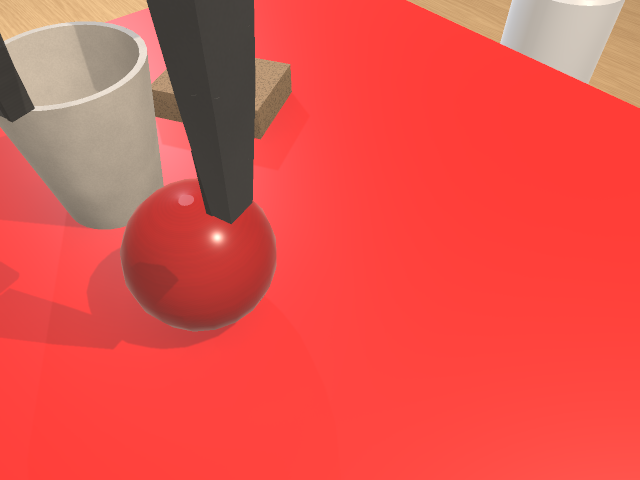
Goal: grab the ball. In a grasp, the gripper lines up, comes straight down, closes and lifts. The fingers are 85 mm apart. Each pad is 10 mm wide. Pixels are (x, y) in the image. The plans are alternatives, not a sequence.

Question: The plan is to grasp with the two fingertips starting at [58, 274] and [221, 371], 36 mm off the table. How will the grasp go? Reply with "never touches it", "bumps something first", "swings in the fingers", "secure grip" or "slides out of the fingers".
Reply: never touches it

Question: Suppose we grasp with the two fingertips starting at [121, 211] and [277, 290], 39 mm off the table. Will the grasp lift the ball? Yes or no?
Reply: Yes
